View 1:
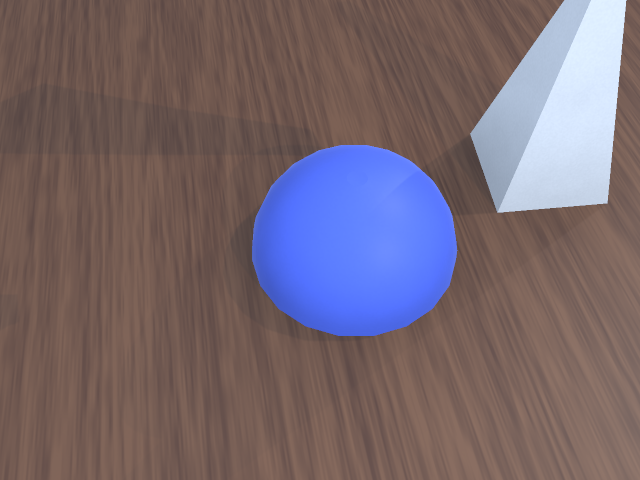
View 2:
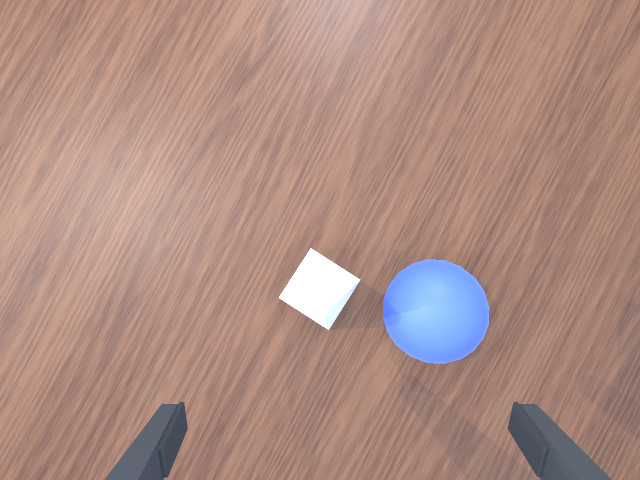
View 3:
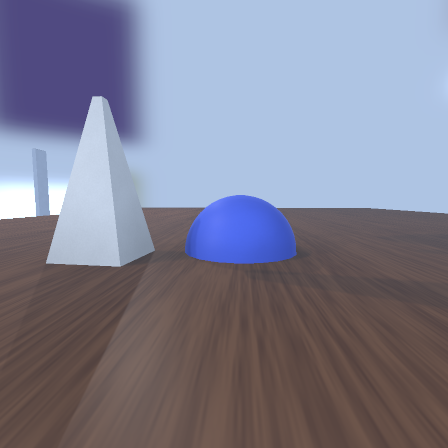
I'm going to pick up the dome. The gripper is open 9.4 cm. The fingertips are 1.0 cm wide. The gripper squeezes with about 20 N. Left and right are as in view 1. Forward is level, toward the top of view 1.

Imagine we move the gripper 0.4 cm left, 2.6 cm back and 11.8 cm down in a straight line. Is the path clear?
No
